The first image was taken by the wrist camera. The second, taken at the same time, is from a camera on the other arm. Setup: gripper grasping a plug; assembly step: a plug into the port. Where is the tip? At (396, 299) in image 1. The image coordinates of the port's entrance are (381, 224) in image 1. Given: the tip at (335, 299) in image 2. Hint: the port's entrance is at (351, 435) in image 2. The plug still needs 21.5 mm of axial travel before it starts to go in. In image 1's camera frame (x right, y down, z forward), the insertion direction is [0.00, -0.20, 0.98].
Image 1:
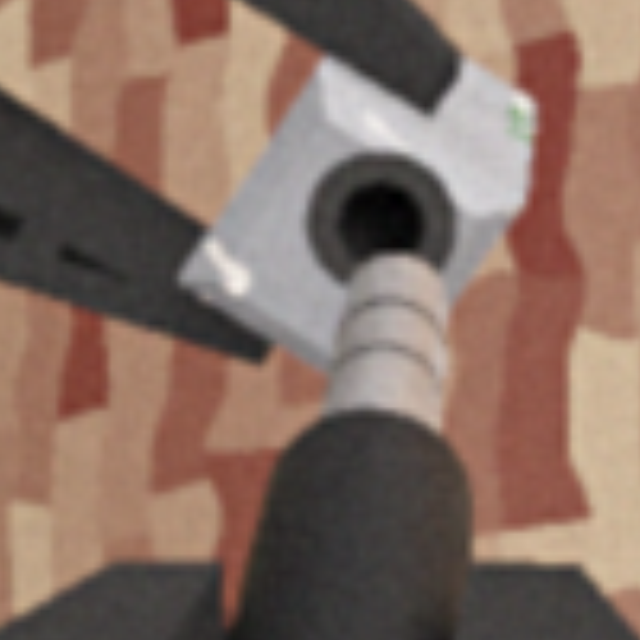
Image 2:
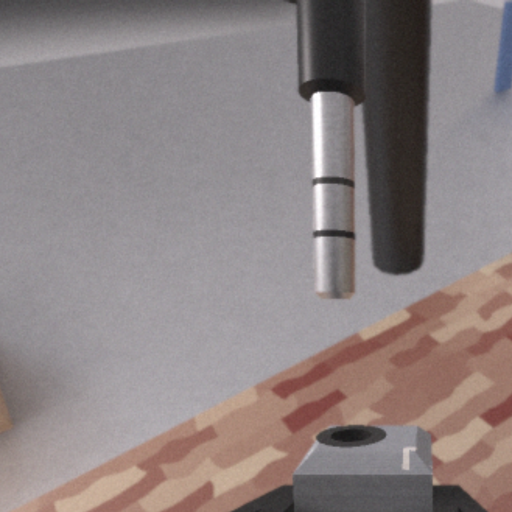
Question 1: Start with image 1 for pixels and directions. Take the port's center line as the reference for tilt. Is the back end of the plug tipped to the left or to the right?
right
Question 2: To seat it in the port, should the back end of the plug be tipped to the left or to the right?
left
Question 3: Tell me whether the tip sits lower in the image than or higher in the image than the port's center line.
Higher
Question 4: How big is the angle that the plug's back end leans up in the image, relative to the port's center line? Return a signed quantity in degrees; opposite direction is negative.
-2.4
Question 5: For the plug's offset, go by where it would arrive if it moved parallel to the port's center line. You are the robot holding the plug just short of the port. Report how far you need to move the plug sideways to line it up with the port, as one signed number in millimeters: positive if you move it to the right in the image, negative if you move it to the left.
-3.0 mm
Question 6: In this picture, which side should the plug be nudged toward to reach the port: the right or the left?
It should be nudged toward the left.
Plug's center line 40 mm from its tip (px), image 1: (355, 603)
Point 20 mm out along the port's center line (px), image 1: (350, 302)
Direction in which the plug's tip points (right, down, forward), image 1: [-0.04, -0.24, 0.97]
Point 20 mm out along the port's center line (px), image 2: (347, 309)
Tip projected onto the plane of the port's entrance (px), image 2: (339, 431)
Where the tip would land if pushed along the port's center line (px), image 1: (423, 215)
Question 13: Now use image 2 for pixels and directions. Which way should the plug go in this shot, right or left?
It should go right.
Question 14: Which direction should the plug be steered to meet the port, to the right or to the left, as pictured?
It should be steered to the right.
